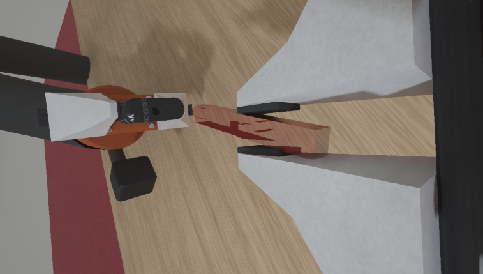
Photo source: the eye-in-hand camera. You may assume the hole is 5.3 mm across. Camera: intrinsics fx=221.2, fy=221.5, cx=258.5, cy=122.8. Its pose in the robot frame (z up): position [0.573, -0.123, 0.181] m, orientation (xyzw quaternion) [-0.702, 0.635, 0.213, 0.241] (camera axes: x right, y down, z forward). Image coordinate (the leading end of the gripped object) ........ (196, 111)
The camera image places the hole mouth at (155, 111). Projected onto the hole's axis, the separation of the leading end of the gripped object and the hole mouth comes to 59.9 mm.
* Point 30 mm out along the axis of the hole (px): (175, 106)
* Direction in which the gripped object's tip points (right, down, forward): [-0.68, -0.16, 0.71]
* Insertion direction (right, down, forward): [-0.69, 0.04, 0.72]
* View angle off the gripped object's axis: 29°
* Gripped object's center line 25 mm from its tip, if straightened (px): (231, 106)
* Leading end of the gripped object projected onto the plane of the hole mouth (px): (149, 118)
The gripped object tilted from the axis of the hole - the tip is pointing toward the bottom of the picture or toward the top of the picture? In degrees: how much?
11° up
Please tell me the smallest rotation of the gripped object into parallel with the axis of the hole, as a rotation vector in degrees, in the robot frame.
[-1, 2, 11]
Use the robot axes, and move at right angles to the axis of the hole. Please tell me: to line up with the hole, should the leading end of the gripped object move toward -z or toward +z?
-z
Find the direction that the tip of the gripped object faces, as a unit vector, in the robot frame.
[0.09, 0.99, -0.14]
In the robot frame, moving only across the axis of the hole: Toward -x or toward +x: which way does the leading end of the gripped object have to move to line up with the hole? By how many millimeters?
5.2 mm +x
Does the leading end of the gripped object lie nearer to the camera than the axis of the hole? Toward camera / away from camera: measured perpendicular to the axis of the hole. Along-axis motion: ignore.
Yes
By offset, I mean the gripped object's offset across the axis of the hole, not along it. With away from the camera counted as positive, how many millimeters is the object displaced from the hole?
-4.7 mm
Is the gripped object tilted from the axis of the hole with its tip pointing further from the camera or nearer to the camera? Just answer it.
Further
